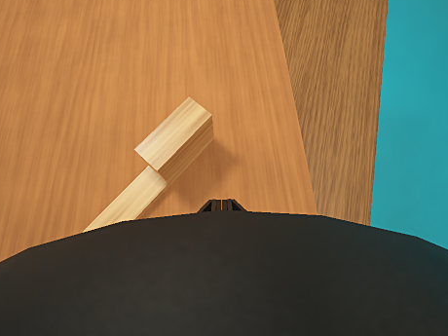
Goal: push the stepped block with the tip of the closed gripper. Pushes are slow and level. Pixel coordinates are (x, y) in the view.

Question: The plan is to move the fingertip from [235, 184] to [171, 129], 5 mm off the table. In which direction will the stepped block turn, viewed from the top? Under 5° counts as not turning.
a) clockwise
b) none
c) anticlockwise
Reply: c
